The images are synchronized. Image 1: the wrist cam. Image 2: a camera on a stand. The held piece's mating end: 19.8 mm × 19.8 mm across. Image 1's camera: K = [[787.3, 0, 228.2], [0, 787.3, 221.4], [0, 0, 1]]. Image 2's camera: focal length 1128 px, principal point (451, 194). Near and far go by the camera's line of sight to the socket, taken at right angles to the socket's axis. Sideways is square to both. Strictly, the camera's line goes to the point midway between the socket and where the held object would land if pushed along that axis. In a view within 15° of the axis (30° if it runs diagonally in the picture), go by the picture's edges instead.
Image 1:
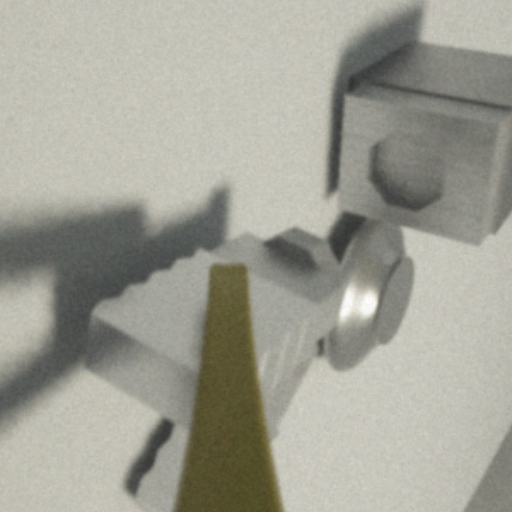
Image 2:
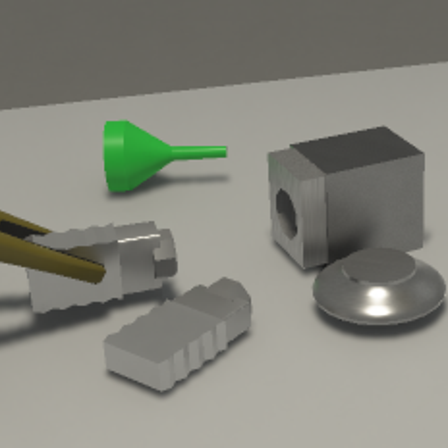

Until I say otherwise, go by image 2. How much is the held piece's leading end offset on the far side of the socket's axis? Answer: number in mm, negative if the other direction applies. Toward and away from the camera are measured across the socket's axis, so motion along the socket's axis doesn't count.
-3

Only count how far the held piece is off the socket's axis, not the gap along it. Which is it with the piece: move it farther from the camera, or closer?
Move it farther from the camera, 3 mm.

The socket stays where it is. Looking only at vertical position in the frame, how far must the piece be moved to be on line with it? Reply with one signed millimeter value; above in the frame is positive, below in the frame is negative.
+5 mm

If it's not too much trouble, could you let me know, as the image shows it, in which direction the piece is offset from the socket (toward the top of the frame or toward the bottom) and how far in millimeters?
Toward the bottom of the frame, 5 mm

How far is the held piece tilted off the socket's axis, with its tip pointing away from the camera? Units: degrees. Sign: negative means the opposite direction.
-6.2

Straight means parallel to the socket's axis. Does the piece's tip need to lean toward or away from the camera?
It needs to lean away from the camera.

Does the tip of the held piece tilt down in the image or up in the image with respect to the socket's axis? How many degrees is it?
down, 4.0°
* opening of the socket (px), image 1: (405, 172)
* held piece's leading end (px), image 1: (302, 268)
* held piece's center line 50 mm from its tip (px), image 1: (178, 355)
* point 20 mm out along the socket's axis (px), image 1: (376, 197)
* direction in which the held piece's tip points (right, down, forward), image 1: [0.53, -0.27, 0.80]
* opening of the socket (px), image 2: (286, 214)
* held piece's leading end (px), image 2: (172, 252)
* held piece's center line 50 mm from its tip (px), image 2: (51, 272)
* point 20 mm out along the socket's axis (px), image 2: (245, 223)
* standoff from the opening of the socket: 55 mm
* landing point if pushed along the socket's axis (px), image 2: (291, 224)
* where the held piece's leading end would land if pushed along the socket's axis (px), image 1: (394, 185)

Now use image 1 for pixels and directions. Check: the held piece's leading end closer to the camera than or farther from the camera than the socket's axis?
farther
